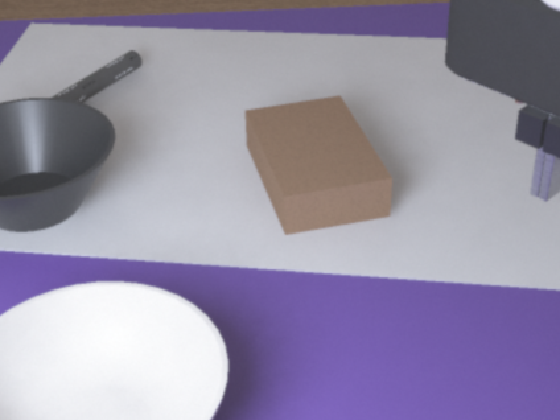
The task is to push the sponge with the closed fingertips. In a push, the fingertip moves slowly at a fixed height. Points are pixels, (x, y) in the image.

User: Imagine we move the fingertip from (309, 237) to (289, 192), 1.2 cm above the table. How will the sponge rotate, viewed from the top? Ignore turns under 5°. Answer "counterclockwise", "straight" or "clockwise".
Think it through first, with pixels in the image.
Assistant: In the image, it goes mostly up.
The center of mass is at (314, 161).
The push's line passes left of the center of mass.
Pushing up, left of the center of mass, turns it clockwise.
Answer: clockwise
